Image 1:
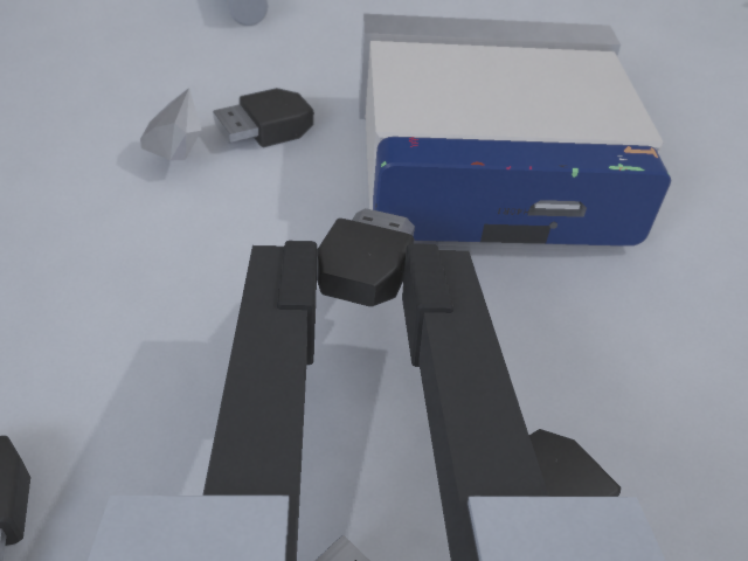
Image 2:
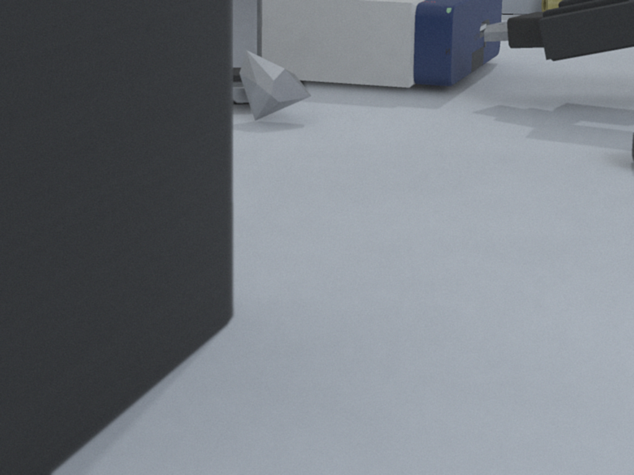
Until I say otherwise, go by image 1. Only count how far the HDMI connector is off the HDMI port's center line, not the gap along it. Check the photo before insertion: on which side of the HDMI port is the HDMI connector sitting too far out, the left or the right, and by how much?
The left, 41 mm
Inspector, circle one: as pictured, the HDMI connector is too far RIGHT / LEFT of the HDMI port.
Left
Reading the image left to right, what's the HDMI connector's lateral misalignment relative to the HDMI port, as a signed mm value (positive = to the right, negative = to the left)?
-41 mm
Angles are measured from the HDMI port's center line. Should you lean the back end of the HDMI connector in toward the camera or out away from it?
away
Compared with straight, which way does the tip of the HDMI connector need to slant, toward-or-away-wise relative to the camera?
Toward the camera
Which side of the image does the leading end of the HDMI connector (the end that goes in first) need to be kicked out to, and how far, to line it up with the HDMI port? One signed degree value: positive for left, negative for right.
16°
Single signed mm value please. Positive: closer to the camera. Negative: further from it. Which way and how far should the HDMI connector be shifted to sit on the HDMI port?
-19
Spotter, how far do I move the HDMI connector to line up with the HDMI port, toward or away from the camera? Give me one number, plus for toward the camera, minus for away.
-19 mm
